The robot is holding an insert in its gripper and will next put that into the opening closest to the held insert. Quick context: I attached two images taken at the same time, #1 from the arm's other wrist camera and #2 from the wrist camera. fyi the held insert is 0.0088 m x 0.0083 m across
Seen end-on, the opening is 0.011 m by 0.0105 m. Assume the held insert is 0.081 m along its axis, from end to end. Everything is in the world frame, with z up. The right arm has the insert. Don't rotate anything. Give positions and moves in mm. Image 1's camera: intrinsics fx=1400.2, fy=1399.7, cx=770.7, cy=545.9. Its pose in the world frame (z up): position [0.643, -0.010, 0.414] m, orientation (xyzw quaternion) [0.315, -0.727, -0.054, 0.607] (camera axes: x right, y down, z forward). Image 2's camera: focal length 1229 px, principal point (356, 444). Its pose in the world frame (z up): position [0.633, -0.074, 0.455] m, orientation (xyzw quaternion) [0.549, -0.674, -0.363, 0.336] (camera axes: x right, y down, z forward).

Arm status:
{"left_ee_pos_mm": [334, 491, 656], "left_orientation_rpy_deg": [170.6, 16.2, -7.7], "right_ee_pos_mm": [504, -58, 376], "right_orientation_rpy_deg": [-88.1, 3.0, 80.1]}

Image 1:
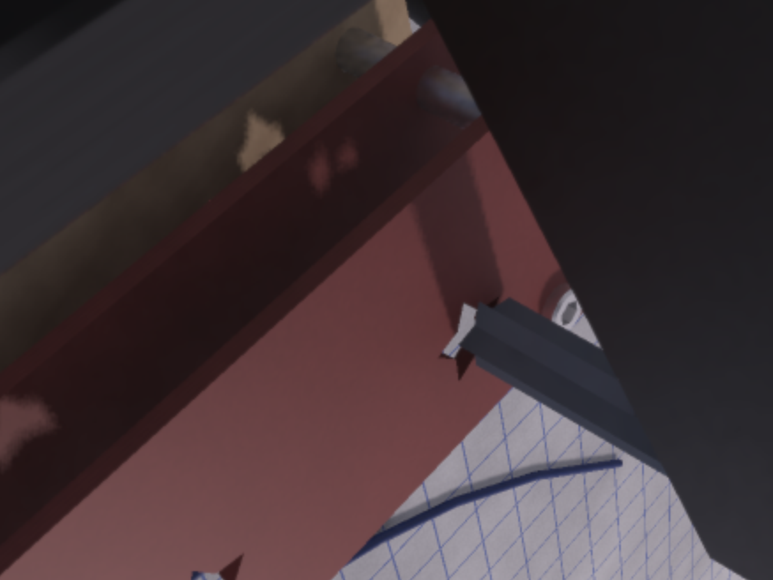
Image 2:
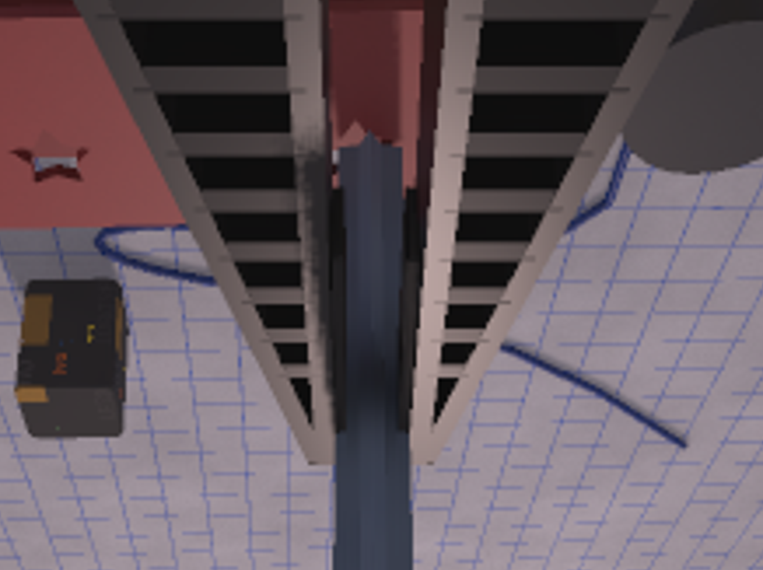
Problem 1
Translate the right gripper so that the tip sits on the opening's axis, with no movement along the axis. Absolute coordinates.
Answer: [505, -56, 376]
